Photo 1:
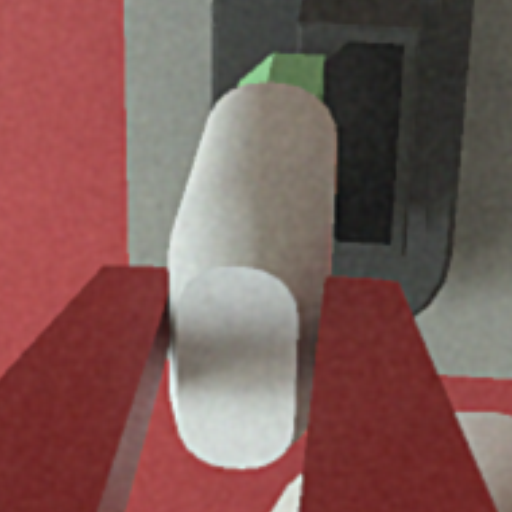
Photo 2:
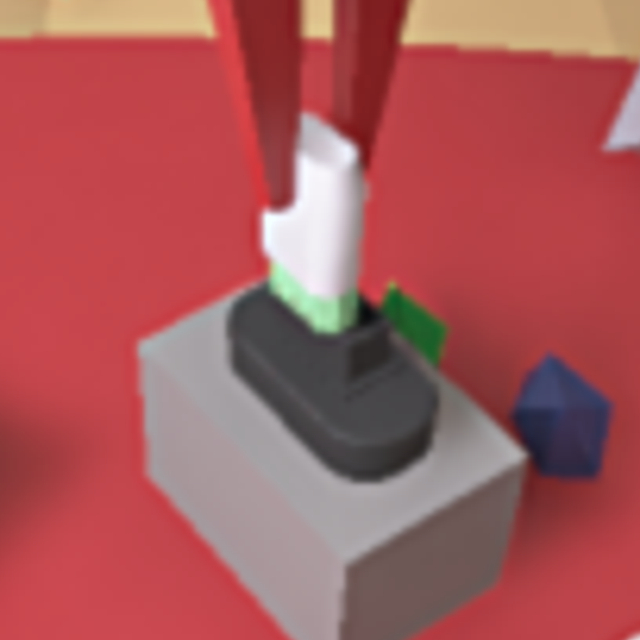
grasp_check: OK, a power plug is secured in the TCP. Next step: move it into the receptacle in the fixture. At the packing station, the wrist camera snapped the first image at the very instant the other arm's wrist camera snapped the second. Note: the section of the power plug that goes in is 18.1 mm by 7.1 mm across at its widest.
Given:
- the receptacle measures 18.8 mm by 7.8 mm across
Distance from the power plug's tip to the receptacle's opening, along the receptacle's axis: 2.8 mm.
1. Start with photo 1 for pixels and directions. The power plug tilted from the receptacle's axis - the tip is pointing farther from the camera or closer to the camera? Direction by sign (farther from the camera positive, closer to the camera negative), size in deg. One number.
-1

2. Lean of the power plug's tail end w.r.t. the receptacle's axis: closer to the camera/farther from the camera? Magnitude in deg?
farther, 1°

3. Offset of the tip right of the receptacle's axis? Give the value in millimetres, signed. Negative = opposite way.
-6.3

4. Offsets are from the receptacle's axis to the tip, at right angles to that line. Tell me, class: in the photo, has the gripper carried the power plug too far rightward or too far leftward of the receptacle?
It has carried it too far leftward.

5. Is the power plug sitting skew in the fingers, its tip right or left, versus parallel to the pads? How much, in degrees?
0°
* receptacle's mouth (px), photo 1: [353, 145]
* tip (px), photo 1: [279, 152]
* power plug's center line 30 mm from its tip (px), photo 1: [248, 311]
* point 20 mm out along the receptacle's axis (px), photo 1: [345, 236]
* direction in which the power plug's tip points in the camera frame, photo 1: [0.06, -0.48, 0.88]
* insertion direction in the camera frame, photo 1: [0.06, -0.46, 0.89]
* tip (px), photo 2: [308, 301]
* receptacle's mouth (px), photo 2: [335, 298]
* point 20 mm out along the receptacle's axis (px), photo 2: [339, 218]
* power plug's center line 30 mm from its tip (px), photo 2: [314, 179]
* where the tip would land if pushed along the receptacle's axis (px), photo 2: [308, 312]
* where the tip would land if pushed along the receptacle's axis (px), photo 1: [281, 141]
